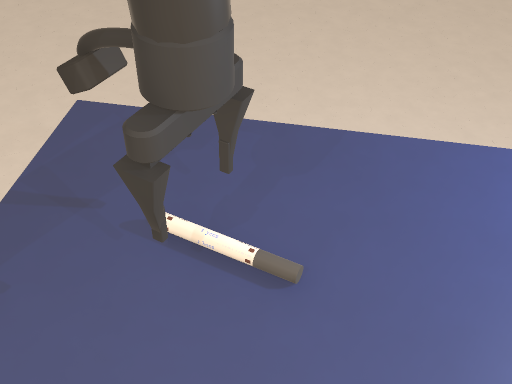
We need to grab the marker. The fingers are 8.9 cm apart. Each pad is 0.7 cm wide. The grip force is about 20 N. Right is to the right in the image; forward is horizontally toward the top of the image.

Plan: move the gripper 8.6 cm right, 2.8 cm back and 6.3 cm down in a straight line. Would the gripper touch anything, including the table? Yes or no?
Yes
